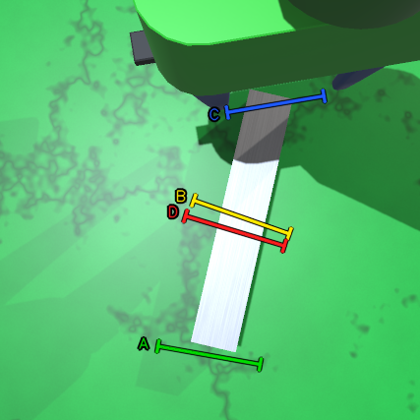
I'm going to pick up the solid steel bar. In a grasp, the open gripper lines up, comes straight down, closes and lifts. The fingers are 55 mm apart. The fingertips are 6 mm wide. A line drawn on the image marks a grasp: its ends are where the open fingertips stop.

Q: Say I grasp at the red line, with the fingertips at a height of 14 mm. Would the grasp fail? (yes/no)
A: no
